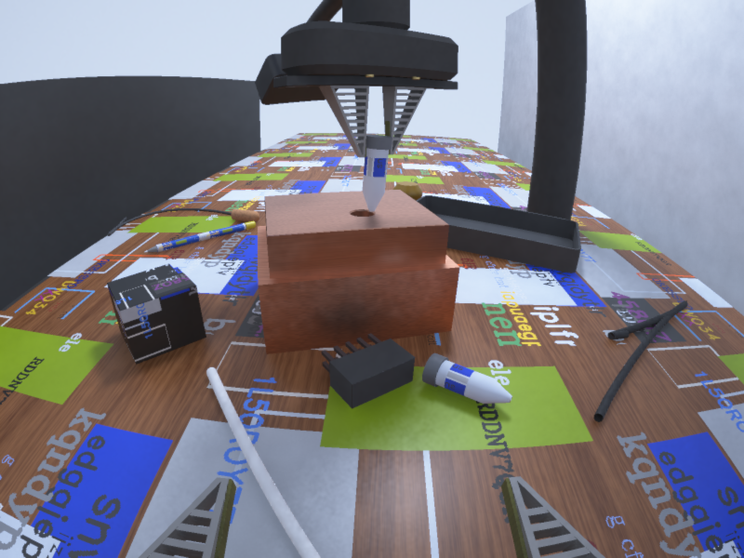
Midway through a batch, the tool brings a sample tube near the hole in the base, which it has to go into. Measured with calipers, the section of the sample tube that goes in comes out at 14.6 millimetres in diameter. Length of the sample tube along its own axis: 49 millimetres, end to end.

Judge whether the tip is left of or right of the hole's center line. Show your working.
Tip at (371,211), hole at (362,212)
Gap along the axis ≈ 1.3 mm
Pushed straight in, it lands at (371,212)
Its miss has a component of 9.3 px right
Scale that way ≈ 1.53 px/mm
Offset = 9.3 / 1.53 = 6.1 mm
Answer: right
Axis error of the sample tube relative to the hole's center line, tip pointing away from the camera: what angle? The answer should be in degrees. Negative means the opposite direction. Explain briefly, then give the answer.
If it were straight, the sample tube would be seen about 74° from end-on
It's seen about 75° from end-on
Its top leans 75 - 74 = 1° away from the camera, so its tip points towards the camera
Answer: -1
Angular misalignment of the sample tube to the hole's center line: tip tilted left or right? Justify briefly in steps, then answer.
Tip at (371,211)
30 mm back along its center line: (375,165)
If it were straight, that would be at (373,165)
The difference has a component of 2.8 px right
At about 1.58 px/mm, that's 2.8 / 1.58 = 1.8 mm
Its top leans asin(1.8 / 30) = 3° that way, so its tip points left
Answer: left
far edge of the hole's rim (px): (362,209)
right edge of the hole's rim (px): (374,213)
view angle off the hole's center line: 74°
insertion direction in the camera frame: [-0.03, 0.90, 0.43]
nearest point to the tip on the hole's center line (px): (362,211)
